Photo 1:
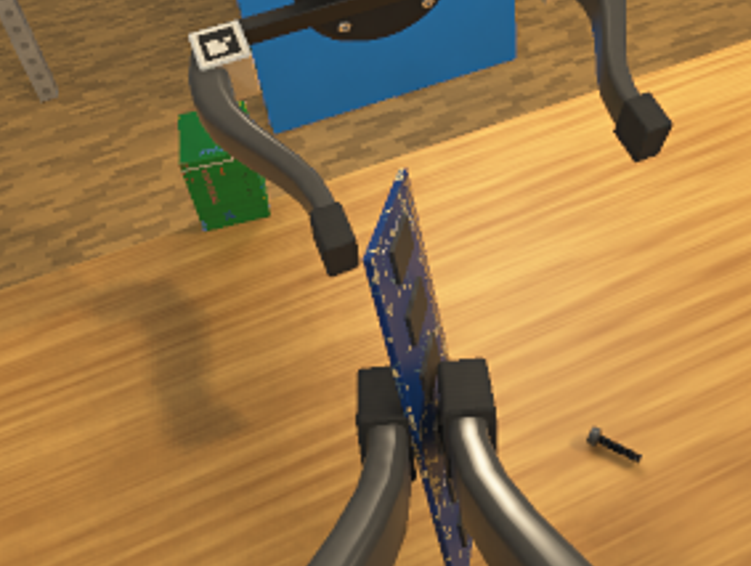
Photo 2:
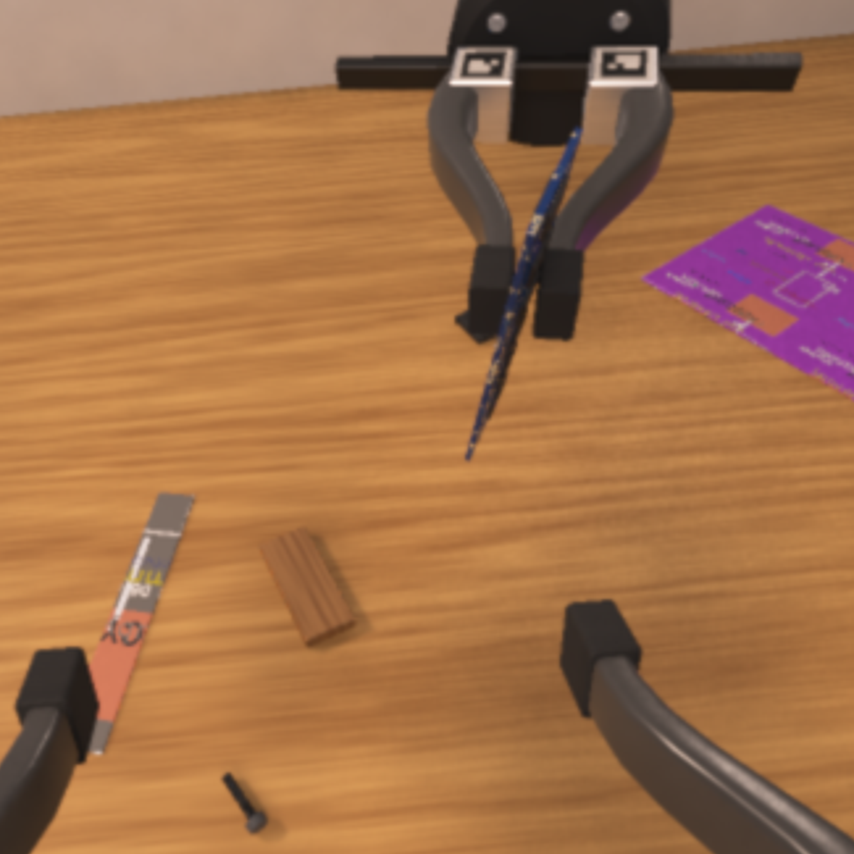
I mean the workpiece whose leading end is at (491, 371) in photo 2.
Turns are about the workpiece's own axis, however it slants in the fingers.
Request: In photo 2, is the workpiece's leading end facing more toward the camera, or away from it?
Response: Toward
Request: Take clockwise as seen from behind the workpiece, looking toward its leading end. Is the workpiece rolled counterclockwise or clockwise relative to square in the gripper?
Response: Counterclockwise
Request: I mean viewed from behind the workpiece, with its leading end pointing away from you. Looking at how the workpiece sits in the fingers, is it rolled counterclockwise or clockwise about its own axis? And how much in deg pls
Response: 7° counterclockwise
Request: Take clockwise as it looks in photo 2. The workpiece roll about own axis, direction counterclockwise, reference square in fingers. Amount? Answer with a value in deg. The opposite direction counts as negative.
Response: -7
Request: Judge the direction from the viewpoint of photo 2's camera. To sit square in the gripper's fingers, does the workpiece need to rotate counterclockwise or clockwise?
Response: Counterclockwise
